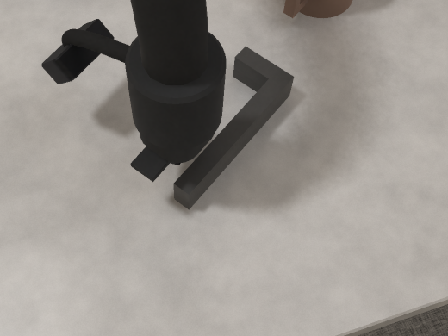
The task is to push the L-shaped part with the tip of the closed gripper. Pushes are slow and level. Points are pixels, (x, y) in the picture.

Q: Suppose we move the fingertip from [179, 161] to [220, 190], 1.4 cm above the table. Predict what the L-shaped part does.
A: It slides, and turns counterclockwise by about 20° (seen from above).

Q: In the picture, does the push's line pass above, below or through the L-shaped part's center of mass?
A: Below it

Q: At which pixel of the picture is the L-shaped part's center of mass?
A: [239, 122]
